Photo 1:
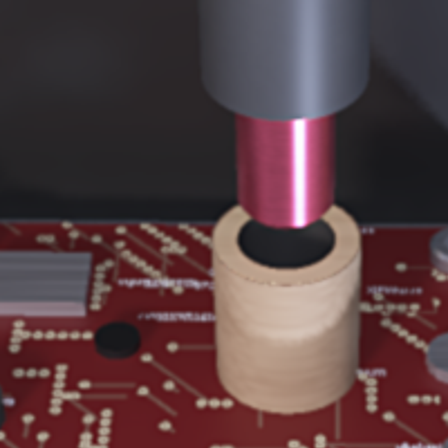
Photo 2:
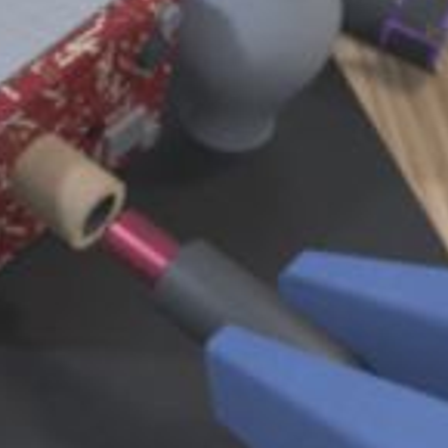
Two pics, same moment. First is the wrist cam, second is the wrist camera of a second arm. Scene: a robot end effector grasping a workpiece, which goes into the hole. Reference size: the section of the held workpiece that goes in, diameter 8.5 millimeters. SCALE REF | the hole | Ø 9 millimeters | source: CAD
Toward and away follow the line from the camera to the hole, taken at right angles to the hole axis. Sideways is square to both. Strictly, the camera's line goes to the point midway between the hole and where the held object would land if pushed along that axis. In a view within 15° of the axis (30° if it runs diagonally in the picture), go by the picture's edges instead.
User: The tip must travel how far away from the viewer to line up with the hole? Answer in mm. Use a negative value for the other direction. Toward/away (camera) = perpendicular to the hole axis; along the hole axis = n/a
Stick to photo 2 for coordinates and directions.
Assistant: 0.0
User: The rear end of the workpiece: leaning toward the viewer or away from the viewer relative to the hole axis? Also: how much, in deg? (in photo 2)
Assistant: 0°
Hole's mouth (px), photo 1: [286, 239]
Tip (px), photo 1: [286, 208]
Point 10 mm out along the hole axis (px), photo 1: [285, 146]
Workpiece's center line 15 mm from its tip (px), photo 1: [285, 62]
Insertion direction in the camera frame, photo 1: [-0.02, 0.69, 0.72]
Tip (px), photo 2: [113, 226]
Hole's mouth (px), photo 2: [98, 215]
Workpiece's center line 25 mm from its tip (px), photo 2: [231, 313]
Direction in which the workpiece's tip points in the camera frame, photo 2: [-0.72, -0.51, 0.47]
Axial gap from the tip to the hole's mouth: 3.4 mm
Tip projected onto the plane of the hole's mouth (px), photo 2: [98, 215]
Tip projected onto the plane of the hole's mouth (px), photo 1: [286, 239]
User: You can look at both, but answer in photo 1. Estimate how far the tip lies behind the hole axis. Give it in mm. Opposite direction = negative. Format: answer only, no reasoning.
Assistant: 0.0
